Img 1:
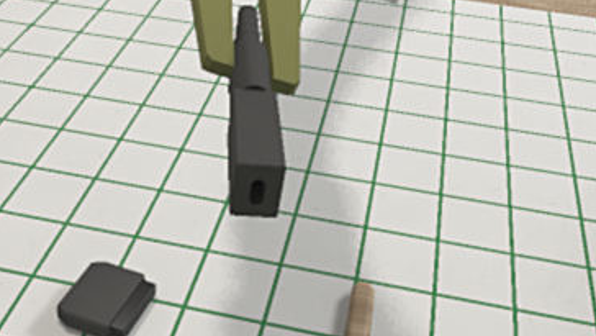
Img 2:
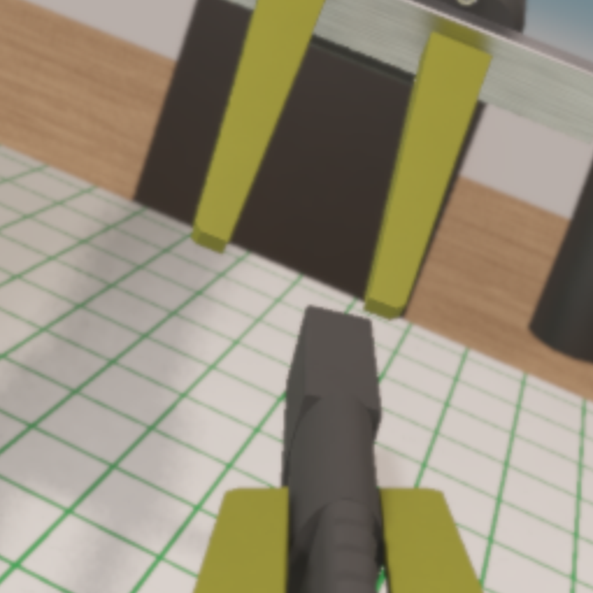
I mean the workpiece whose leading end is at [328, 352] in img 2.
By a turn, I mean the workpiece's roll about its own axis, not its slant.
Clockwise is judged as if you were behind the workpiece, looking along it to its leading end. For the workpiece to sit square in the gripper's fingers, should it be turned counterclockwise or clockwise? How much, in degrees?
Counterclockwise, 14°
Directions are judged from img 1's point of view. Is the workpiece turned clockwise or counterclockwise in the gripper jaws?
Counterclockwise
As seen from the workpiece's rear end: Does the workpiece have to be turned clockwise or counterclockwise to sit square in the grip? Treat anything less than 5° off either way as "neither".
Counterclockwise
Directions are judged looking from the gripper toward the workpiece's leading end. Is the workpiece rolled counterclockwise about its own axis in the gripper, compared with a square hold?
No
